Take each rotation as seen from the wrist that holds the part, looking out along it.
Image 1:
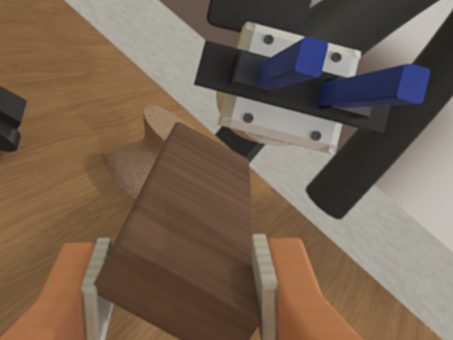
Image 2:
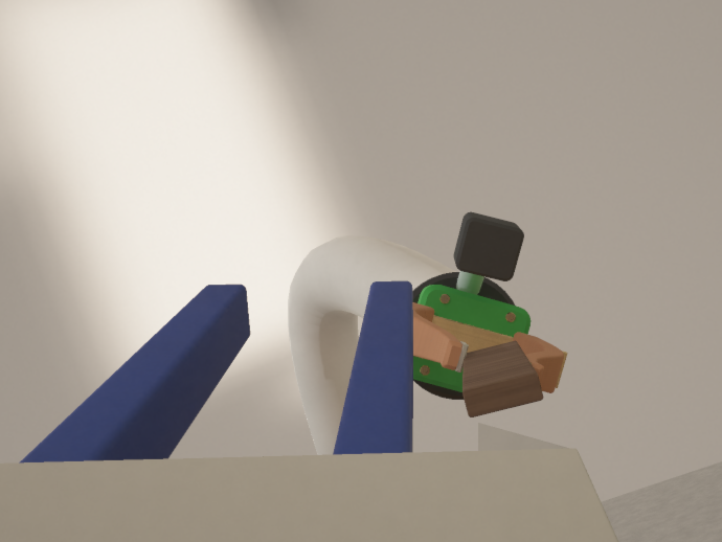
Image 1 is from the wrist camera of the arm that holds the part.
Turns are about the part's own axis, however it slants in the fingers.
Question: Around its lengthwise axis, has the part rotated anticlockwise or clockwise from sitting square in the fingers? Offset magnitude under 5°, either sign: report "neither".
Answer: Clockwise
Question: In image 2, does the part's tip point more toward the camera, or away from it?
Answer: Toward
